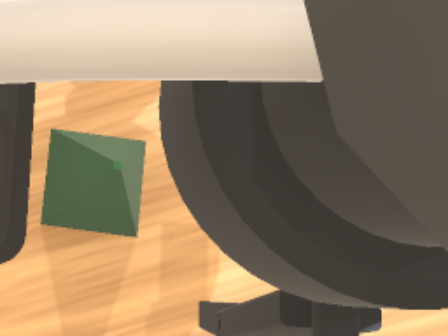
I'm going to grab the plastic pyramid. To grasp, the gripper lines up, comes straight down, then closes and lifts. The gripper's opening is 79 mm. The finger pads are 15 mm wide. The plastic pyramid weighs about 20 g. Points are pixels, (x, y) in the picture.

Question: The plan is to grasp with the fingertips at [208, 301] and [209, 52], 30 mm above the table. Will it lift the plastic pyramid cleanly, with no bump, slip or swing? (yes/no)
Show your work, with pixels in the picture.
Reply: Way in: clear.
Between the pads: nothing. They close 16 mm to the side of it.
Answer: no
